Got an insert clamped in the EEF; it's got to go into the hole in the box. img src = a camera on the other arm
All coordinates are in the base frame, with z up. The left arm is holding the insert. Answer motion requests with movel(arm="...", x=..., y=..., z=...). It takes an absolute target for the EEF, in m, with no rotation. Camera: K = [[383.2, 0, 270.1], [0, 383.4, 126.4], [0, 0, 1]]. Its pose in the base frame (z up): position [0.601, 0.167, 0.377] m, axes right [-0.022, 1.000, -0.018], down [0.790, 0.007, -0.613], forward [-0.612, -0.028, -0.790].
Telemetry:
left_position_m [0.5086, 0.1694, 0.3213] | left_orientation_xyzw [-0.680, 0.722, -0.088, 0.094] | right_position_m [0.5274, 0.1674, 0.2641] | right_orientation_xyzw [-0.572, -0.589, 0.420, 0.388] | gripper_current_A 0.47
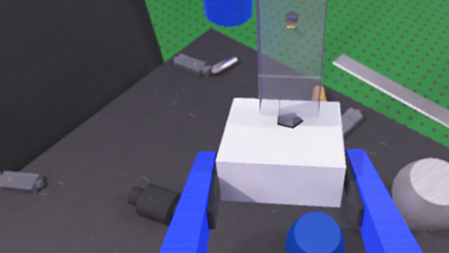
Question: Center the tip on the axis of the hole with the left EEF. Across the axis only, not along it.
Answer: movel(arm="left", x=0.5086, y=0.1694, z=0.3213)
